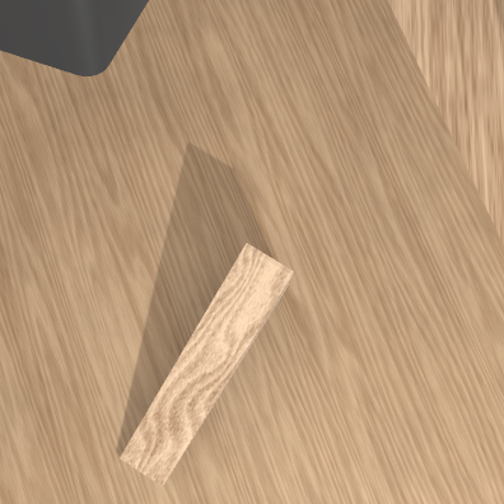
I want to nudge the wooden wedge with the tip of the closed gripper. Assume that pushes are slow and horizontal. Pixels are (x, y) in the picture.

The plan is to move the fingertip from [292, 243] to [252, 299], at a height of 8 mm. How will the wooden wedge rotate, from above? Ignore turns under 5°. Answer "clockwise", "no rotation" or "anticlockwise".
no rotation

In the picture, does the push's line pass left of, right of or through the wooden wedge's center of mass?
Through it

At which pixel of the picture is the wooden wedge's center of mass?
[222, 340]

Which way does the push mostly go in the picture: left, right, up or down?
down
